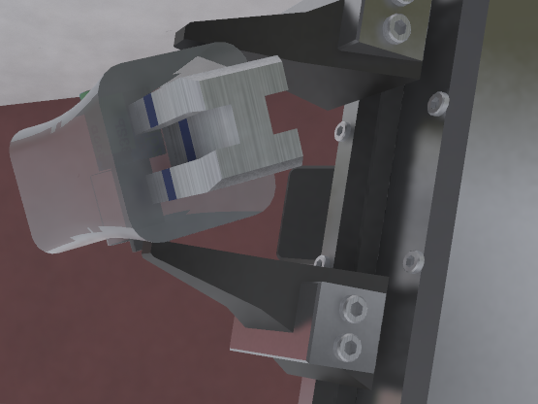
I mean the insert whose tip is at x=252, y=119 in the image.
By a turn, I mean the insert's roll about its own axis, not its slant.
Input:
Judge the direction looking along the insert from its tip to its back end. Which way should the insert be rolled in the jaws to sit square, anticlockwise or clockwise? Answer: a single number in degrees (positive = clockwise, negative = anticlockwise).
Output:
25
